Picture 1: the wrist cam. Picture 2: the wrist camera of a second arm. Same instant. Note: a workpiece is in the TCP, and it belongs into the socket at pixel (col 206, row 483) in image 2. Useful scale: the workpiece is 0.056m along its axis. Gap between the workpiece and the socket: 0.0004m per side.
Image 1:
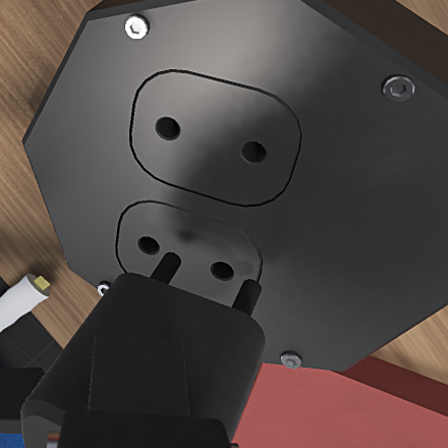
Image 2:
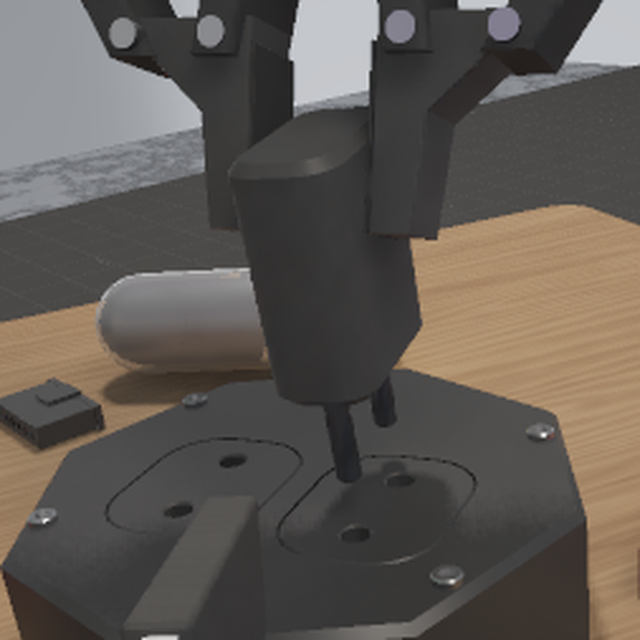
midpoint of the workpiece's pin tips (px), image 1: [211, 271]
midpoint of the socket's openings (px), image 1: [209, 140]
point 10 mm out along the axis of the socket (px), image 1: [196, 163]
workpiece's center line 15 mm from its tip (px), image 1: [189, 313]
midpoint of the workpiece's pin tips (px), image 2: [368, 449]
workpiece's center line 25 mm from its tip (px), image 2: [345, 319]
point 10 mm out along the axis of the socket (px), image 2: [196, 434]
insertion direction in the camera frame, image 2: [0.08, 0.89, 0.45]
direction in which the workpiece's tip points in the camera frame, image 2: [0.13, 0.86, 0.49]
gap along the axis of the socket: 6.4 mm
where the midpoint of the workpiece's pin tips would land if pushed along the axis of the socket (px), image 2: [372, 481]
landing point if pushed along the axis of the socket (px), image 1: [218, 254]

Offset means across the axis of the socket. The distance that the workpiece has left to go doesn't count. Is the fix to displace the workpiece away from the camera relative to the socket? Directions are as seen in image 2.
Yes

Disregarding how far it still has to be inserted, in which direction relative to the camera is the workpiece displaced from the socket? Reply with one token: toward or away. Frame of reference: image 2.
toward

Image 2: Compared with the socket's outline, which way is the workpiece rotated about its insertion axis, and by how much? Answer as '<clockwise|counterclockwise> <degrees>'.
counterclockwise 4

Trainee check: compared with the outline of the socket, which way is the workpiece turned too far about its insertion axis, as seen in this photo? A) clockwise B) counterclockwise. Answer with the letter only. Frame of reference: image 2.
B

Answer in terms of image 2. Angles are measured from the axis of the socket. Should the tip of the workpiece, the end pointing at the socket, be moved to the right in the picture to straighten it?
No

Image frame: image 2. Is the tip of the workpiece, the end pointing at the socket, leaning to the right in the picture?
Yes

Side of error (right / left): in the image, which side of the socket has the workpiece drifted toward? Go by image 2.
Right

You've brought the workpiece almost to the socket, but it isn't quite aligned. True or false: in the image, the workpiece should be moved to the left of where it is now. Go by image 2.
True

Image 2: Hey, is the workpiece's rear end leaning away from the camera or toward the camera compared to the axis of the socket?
toward

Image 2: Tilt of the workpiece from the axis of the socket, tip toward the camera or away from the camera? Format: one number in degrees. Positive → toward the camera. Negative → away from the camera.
-3

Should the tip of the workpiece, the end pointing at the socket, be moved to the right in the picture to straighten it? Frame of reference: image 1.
No

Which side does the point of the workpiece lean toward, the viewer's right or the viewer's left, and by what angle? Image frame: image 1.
The viewer's right, 4°

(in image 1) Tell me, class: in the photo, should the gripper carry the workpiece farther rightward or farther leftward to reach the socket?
It should carry it farther leftward.

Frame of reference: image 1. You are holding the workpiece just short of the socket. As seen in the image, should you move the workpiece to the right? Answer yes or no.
No
